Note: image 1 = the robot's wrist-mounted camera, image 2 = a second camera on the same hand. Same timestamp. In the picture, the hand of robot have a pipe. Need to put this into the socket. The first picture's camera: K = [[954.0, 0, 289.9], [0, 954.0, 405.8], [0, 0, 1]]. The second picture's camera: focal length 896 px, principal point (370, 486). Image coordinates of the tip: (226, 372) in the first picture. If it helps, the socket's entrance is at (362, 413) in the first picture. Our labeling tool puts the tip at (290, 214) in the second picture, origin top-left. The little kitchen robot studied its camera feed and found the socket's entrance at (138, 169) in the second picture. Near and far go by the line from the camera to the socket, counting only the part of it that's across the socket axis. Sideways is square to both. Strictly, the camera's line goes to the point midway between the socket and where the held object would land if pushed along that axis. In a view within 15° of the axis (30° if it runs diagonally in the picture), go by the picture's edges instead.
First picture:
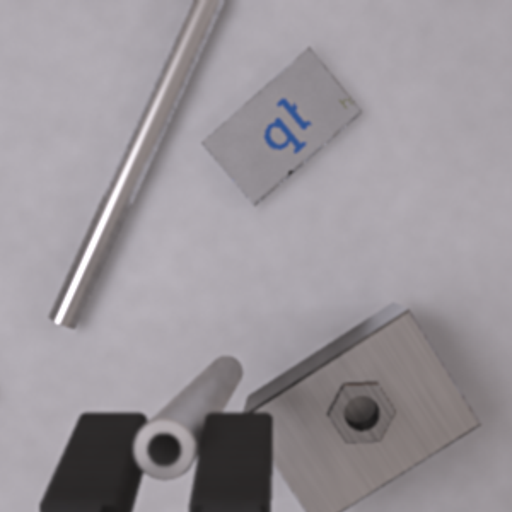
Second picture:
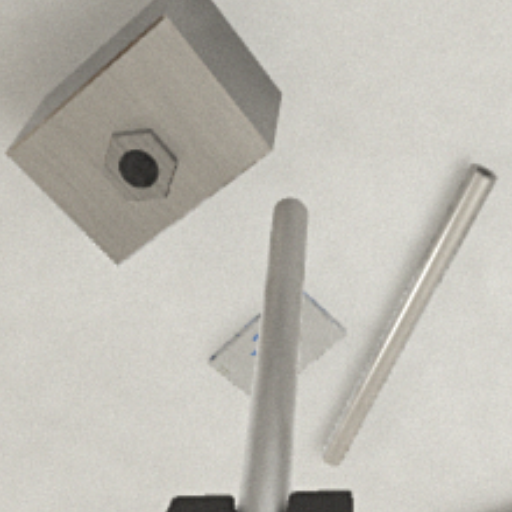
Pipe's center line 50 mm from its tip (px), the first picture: (208, 394)
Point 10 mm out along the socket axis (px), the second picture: (131, 187)
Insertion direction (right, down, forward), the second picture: [-0.01, -0.67, 0.74]
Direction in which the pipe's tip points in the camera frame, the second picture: [-0.02, -0.69, 0.72]
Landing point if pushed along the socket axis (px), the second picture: (291, 207)
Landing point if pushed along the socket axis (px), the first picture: (227, 370)

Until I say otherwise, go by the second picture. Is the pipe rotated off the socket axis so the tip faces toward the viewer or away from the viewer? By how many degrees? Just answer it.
Toward, 1°

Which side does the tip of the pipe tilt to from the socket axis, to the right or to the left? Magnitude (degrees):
Left, 1°

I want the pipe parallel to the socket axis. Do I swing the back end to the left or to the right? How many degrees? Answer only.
Left, 1°

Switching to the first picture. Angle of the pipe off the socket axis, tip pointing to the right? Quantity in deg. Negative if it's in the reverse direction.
0
